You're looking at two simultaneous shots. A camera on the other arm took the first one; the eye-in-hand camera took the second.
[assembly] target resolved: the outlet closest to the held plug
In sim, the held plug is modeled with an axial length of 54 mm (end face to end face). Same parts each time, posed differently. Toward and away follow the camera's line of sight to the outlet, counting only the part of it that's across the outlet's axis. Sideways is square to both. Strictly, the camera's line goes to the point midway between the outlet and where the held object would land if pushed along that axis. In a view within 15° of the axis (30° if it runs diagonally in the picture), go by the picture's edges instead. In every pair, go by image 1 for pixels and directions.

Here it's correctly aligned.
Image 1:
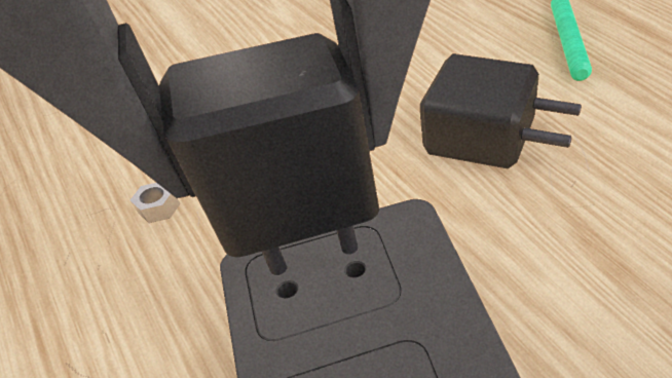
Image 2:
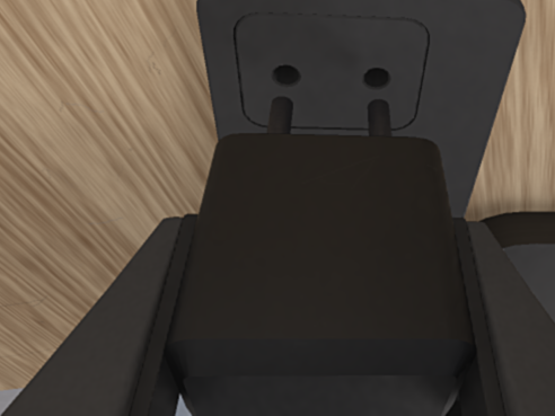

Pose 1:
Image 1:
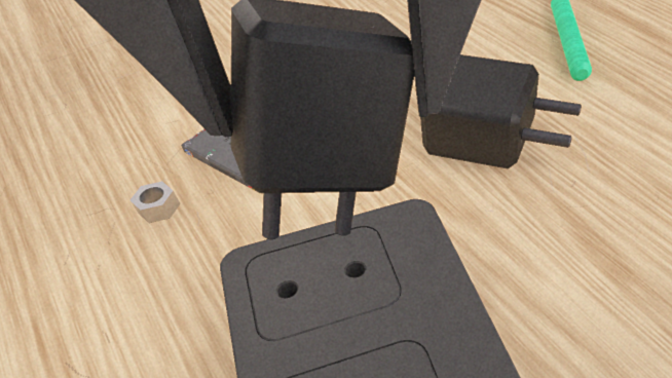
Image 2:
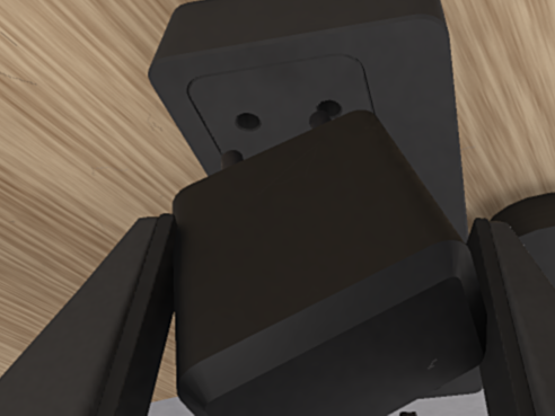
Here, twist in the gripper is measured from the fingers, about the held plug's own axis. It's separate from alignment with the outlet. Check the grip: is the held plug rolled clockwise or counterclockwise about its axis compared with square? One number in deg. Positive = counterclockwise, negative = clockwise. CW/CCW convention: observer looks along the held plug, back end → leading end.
20

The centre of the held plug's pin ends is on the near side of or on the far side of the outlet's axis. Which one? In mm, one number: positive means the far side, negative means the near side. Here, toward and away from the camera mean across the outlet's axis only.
6.0

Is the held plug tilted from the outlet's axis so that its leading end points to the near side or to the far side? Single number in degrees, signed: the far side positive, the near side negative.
-10

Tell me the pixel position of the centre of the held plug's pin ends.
(307, 234)

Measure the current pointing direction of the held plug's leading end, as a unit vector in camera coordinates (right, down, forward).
[-0.21, 0.79, 0.57]

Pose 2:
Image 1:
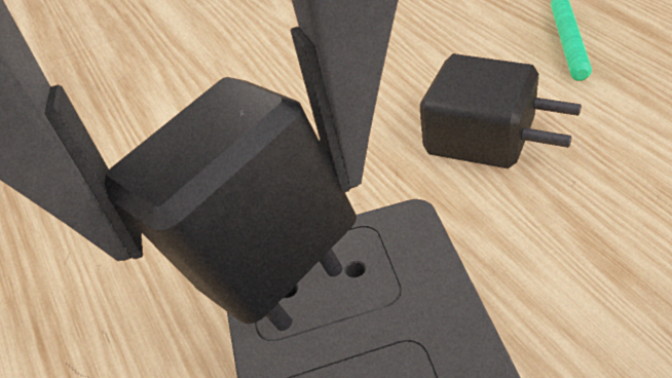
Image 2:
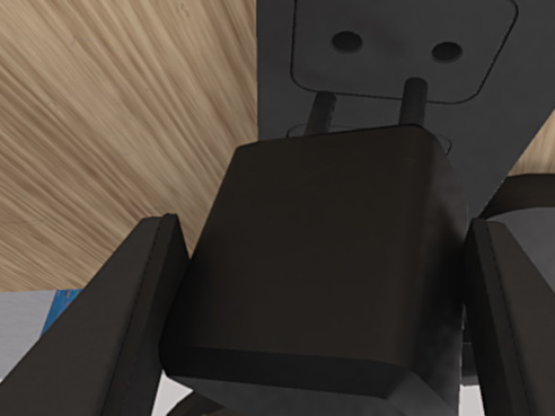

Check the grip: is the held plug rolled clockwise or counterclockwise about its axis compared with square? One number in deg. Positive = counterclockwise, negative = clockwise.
27

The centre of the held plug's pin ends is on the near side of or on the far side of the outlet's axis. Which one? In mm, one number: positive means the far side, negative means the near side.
-8.1

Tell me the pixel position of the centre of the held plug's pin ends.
(310, 297)

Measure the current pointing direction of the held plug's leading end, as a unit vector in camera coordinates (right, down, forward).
[0.21, 0.56, 0.80]

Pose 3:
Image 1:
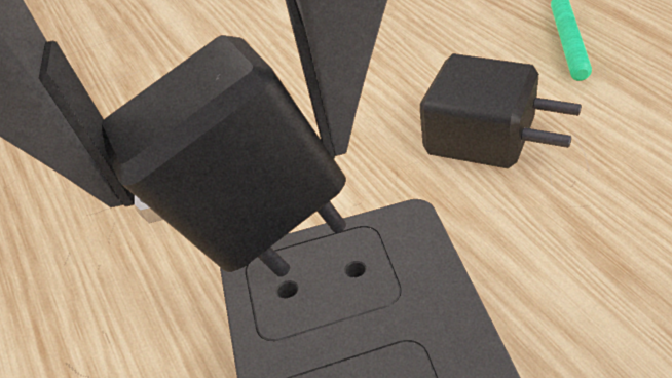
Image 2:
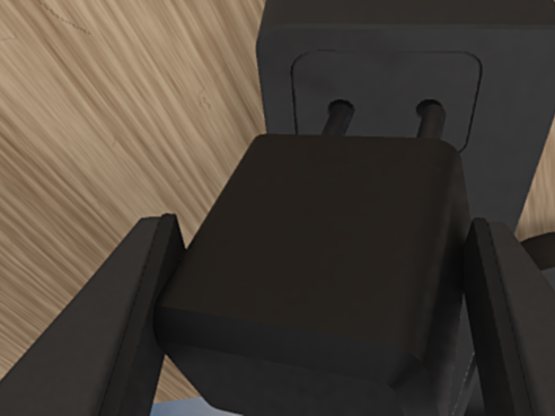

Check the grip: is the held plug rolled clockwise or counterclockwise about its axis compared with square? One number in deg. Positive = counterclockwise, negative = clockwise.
17

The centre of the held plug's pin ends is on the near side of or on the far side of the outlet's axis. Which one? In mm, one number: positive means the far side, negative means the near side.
5.6

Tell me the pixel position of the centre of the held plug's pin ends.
(312, 249)

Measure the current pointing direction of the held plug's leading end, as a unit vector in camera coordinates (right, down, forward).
[0.31, 0.50, 0.81]

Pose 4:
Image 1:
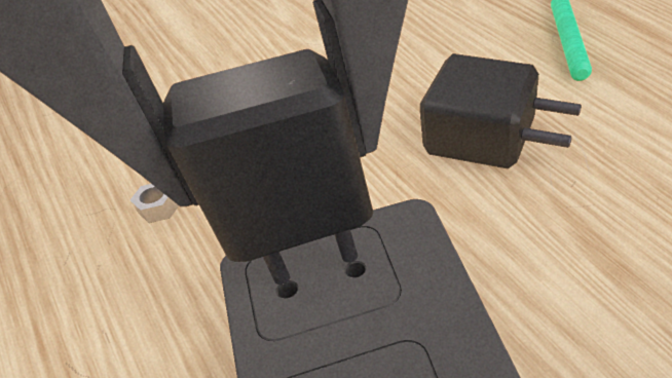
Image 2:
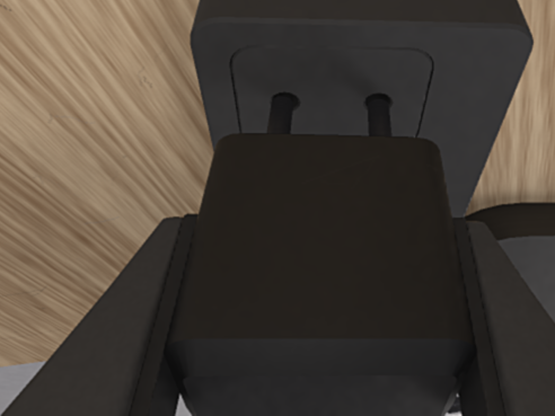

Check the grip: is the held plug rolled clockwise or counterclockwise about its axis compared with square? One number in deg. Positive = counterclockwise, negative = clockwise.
0

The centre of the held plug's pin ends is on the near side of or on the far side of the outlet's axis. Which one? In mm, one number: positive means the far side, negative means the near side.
2.1

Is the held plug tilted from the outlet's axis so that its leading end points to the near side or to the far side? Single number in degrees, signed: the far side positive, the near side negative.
-6

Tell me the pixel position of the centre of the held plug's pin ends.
(316, 268)

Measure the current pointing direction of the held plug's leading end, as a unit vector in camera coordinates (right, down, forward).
[0.11, 0.67, 0.74]
